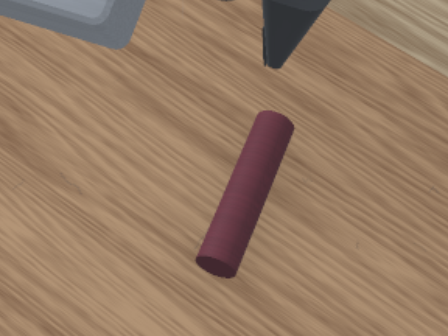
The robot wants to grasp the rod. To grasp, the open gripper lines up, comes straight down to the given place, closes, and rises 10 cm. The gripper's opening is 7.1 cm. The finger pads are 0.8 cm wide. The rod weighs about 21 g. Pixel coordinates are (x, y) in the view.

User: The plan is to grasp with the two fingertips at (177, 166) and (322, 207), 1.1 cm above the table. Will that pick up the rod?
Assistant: Yes
